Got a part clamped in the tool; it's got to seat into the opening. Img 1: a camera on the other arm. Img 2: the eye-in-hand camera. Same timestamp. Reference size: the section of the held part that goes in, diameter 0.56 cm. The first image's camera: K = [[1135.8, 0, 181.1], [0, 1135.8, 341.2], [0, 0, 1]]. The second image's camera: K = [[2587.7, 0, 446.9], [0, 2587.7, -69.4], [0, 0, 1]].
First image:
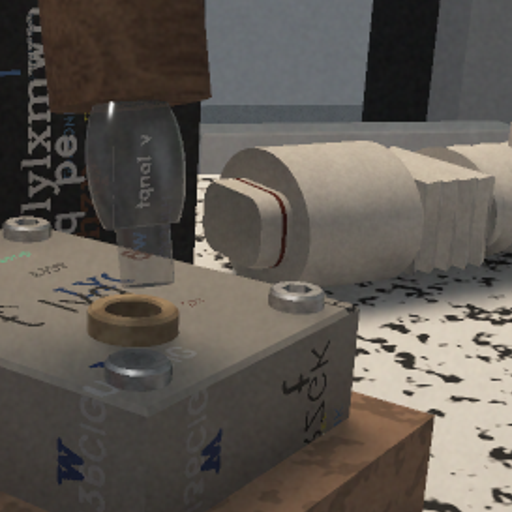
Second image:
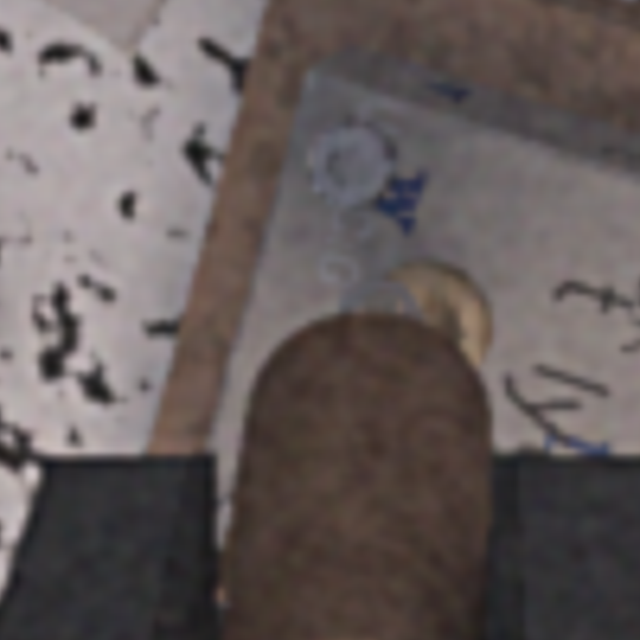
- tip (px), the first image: (148, 285)
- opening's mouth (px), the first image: (133, 307)
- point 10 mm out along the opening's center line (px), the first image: (135, 215)
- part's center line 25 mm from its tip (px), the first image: (124, 36)
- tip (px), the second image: (376, 310)
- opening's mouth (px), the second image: (421, 332)
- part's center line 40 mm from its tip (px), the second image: (357, 593)
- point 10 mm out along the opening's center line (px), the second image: (390, 368)
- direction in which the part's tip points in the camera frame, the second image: [0.00, -0.27, 0.96]
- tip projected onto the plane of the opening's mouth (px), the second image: (387, 298)
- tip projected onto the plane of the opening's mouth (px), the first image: (147, 317)

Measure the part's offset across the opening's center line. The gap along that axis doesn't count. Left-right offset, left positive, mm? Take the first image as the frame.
-1.5 mm

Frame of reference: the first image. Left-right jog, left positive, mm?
1.5 mm

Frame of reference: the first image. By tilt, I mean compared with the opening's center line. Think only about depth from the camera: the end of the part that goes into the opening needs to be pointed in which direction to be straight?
Away from the camera

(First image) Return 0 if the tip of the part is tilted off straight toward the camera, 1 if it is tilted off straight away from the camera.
0

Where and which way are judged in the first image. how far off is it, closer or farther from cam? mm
closer, 3.2 mm

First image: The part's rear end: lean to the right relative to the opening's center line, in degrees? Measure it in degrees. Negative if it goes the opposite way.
-7.1

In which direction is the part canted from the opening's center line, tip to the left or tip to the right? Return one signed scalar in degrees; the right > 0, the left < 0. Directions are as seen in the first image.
+7.1
